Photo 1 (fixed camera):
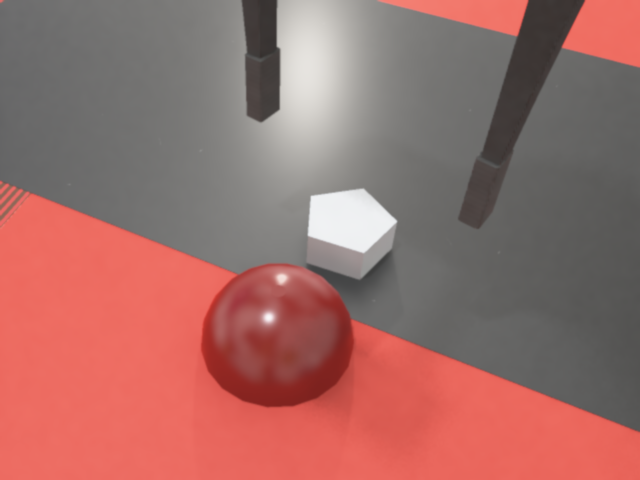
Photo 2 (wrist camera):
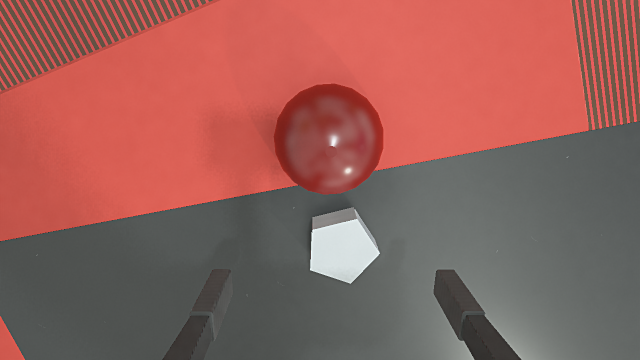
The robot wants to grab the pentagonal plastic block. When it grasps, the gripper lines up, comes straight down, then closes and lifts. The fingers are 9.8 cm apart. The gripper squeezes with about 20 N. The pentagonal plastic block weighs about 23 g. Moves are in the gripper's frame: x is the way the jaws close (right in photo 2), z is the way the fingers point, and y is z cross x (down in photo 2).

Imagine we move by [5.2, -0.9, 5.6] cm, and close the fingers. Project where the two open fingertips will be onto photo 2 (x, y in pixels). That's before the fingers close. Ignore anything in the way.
[333, 218] and [486, 218]

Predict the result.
A finger hits the pentagonal plastic block on the way in.

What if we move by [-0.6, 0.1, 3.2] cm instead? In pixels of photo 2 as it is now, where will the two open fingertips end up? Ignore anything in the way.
[234, 250] and [405, 250]
